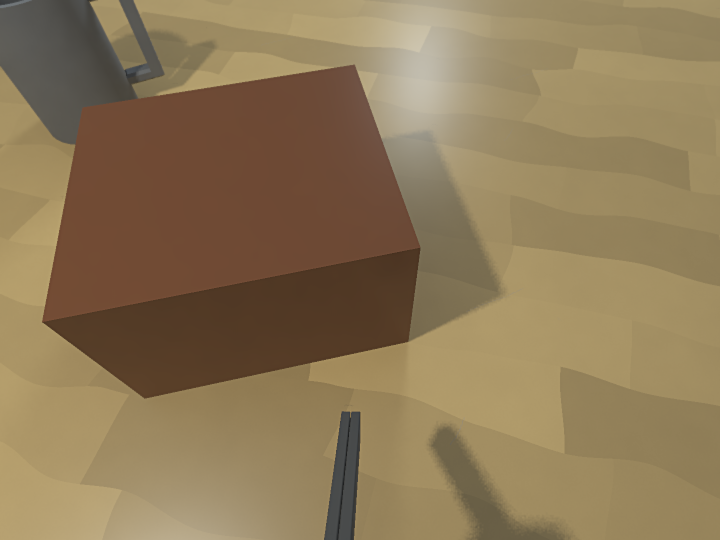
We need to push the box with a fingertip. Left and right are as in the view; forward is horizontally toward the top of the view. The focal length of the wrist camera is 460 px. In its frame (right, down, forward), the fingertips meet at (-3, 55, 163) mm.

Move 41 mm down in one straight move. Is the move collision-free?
Yes.

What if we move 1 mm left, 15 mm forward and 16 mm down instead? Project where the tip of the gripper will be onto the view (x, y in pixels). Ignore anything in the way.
(351, 397)

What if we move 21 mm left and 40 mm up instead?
(270, 387)
